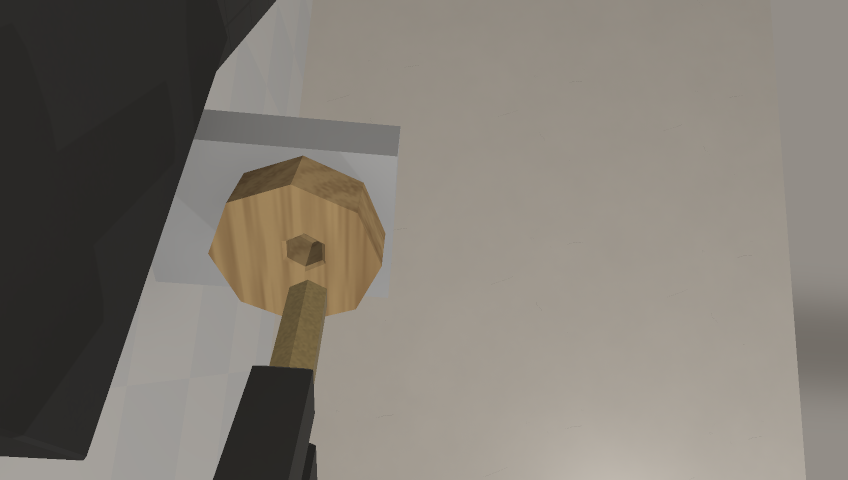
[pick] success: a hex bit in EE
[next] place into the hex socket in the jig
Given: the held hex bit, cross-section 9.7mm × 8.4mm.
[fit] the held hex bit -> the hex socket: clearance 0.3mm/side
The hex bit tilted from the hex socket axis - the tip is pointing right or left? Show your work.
Tip at (308, 294)
20 mm back along its center line: (295, 359)
If it were straight, that would be at (291, 359)
The difference has a component of 4.1 px right
At about 5.05 px/mm, that's 4.1 / 5.05 = 0.8 mm
Its back end leans asin(0.8 / 20) = 2° that way, so its tip points left
Final answer: Left

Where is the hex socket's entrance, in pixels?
(303, 252)

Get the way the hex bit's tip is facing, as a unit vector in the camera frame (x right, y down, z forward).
[-0.04, -0.59, 0.81]

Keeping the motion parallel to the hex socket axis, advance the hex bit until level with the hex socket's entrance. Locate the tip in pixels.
(320, 253)

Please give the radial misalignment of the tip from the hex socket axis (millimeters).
4.1 mm
